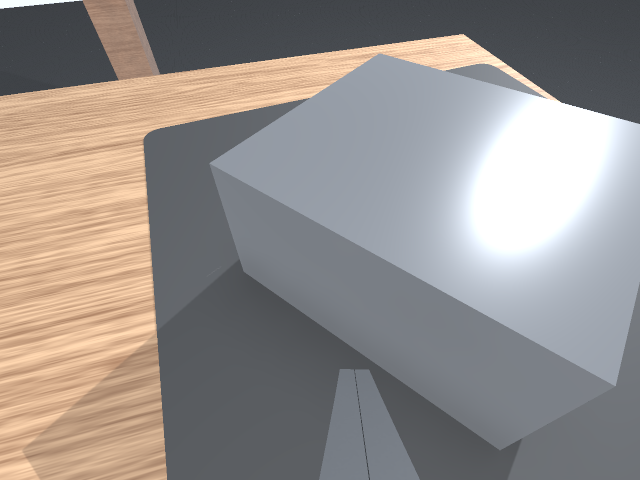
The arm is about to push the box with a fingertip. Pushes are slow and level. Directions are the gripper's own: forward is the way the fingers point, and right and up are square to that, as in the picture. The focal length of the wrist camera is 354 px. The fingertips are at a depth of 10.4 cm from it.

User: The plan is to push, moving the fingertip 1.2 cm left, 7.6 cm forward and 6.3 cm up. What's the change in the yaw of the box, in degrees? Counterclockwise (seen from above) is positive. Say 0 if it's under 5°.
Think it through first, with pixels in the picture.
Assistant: The push goes from [353, 390] to [318, 176].
In the picture, it goes mostly up.
The center of mass is at [427, 212]. Projected to the push's height, it's at [436, 183].
The push's line passes left of the center of mass.
Pushing up, left of the center of mass, turns it clockwise.
Answer: -26

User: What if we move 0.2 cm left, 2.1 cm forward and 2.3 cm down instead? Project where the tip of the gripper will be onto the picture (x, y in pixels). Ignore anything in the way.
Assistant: [344, 415]

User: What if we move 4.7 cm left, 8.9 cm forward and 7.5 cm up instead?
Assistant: [251, 155]
